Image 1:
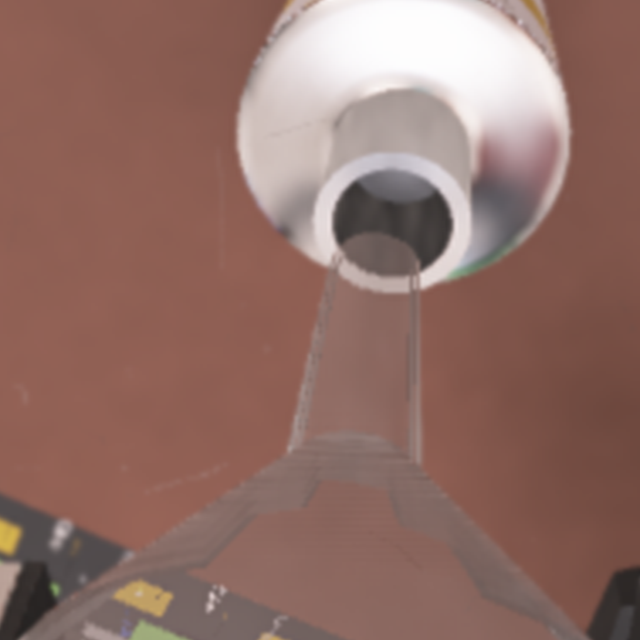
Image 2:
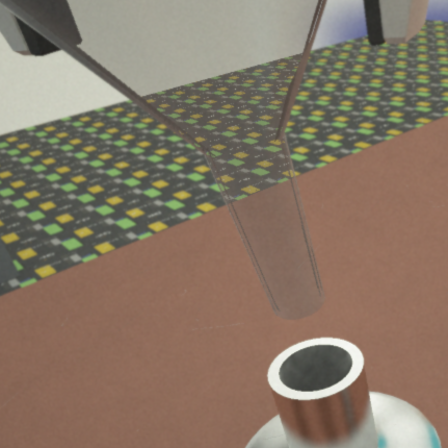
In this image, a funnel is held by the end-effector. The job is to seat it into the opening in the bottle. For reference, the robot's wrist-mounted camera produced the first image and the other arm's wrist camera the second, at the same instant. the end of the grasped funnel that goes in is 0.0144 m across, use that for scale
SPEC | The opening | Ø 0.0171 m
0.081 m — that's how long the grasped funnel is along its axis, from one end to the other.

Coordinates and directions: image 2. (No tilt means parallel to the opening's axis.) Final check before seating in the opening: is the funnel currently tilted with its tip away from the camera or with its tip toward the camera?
It is tilted with its tip 6° away from the camera.
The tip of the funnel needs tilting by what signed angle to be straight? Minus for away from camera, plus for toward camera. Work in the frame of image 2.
+6°
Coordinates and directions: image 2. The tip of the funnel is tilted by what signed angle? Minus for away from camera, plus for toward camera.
-6°
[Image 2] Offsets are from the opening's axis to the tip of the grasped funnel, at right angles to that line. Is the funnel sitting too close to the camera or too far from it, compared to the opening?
Too far
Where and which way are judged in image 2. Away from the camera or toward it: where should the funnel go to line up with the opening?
Toward it
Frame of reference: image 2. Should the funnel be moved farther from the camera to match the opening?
No
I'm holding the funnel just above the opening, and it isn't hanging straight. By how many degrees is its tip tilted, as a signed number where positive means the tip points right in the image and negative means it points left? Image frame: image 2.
4°
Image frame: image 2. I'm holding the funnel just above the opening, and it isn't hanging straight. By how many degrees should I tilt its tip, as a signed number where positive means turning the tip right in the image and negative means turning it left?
-4°
